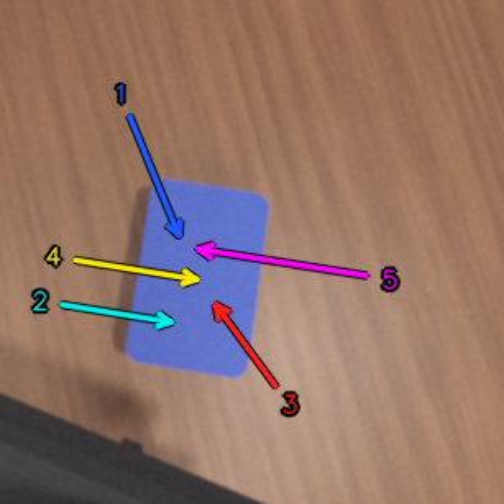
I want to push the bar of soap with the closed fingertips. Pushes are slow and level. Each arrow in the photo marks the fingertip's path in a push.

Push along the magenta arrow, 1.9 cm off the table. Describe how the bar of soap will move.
It slides, and turns counterclockwise by about 20° (seen from above).
